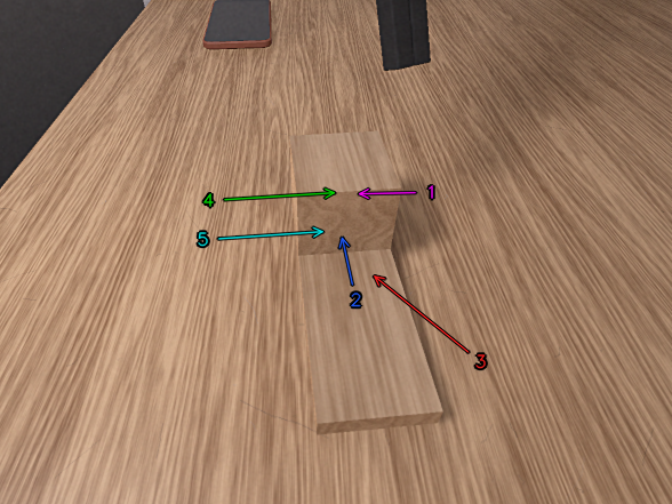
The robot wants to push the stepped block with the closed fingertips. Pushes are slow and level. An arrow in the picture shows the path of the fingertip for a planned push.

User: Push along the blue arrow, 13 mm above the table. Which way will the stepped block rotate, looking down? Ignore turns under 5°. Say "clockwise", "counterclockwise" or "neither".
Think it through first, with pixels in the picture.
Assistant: The push goes from (352, 284) to (342, 238).
In the picture, it goes mostly up.
The center of mass is at (343, 228). Projected to the push's height, it's at (342, 238).
The push's line passes through the center of mass.
Pushing up, through the center of mass, slides it with almost no turn.
Answer: neither
